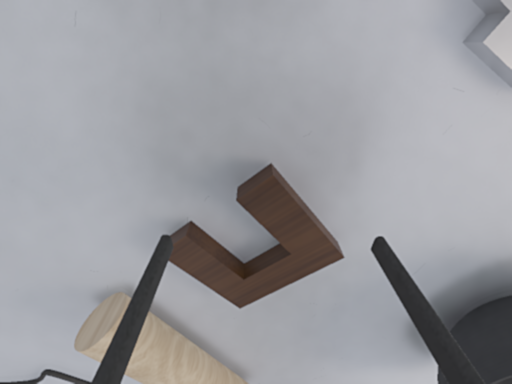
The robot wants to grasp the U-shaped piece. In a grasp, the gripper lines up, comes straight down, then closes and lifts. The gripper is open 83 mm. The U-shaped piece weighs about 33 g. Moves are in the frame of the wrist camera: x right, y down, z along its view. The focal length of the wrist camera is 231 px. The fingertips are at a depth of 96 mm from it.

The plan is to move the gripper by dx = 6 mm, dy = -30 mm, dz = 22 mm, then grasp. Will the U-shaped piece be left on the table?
Yes

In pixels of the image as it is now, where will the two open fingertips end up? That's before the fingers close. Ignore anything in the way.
(199, 173) and (361, 176)

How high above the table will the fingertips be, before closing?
3 mm

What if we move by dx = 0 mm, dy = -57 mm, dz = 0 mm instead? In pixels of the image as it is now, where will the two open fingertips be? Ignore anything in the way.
(173, 104) and (371, 108)

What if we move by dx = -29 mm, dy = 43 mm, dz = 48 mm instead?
(154, 293) and (287, 293)

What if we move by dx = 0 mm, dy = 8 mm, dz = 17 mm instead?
(185, 249) and (354, 250)
